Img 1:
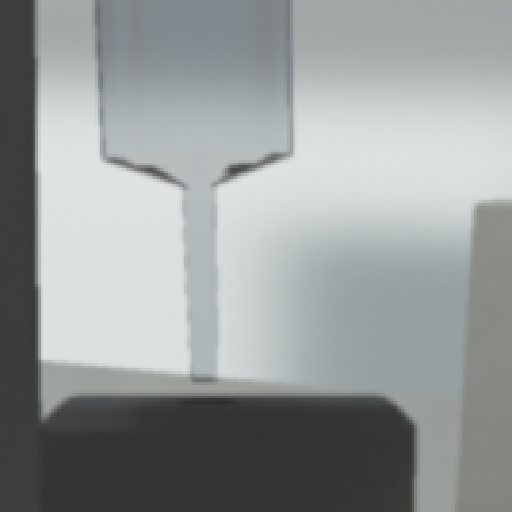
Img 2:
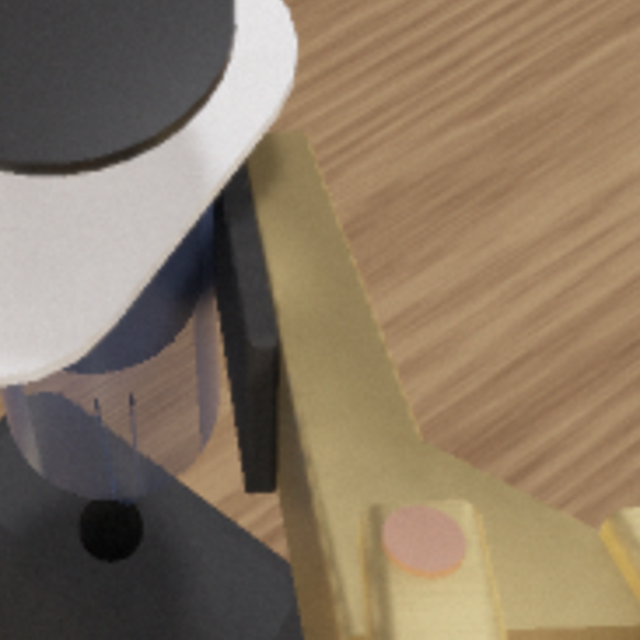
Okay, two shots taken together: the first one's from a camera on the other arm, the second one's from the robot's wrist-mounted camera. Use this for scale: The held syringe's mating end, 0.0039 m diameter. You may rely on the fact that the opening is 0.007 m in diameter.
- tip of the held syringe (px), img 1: [204, 380]
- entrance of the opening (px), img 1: [208, 400]
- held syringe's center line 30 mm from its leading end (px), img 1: [196, 102]
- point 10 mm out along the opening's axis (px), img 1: [208, 307]
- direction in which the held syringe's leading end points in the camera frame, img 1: [0.03, 0.99, 0.13]
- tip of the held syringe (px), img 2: [126, 489]
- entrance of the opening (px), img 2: [110, 527]
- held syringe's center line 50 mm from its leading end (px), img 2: [91, 251]
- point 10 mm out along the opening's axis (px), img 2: [108, 489]
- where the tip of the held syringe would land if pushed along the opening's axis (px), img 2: [127, 496]
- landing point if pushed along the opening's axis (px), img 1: [204, 396]
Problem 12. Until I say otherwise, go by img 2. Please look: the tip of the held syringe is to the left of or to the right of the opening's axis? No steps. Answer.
right
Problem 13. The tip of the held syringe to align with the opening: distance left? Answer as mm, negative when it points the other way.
+2
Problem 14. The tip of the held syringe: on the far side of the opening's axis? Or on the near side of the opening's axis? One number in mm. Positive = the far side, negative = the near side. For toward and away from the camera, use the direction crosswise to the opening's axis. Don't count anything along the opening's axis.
+3
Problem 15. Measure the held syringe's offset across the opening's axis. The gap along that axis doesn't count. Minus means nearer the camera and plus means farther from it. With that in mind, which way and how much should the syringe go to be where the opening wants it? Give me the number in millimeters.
-3 mm
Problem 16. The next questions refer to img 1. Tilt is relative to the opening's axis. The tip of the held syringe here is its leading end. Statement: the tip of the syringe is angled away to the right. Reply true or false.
true
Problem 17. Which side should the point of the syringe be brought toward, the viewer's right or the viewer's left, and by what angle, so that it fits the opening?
The viewer's left, 2°
